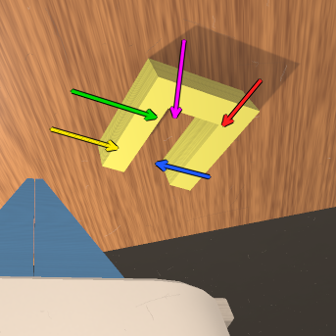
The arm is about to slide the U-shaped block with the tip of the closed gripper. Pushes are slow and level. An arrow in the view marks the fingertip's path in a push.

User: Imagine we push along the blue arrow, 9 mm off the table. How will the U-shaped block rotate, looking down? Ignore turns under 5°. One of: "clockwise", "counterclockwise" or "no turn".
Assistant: clockwise
